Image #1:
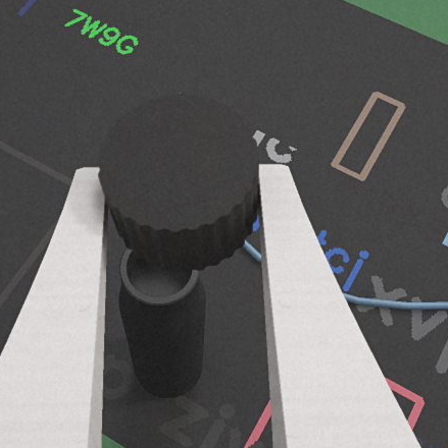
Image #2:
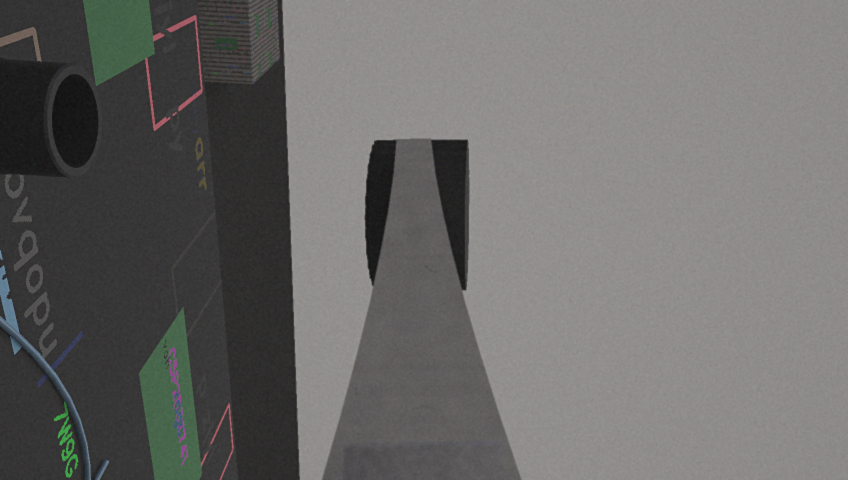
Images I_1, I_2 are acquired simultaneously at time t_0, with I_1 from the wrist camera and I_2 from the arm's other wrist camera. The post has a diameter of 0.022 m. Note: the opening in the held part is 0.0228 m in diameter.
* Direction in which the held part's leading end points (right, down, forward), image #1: [0.07, 0.47, 0.88]
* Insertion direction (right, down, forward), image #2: [-1.00, -0.06, 0.03]
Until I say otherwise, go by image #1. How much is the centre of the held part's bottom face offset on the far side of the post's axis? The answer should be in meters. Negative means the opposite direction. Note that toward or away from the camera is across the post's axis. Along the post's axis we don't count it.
-0.0126
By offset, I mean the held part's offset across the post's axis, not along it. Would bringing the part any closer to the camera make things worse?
Yes
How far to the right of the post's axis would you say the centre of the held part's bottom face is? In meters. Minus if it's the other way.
0.0067
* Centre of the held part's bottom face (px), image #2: (377,214)
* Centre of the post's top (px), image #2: (76,121)
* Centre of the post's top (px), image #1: (159,266)
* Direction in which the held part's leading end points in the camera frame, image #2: [-1.00, -0.01, 0.09]
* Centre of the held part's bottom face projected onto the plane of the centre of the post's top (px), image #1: (186,309)
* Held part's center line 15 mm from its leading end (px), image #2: (455,215)
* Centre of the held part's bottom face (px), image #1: (185,205)
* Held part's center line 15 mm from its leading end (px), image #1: (178,165)
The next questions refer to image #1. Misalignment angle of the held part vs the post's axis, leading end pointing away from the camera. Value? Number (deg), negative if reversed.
-1
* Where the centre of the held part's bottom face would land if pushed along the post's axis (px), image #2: (70,194)
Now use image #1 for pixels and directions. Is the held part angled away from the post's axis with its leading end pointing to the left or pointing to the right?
Right
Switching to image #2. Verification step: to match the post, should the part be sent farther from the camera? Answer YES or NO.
YES
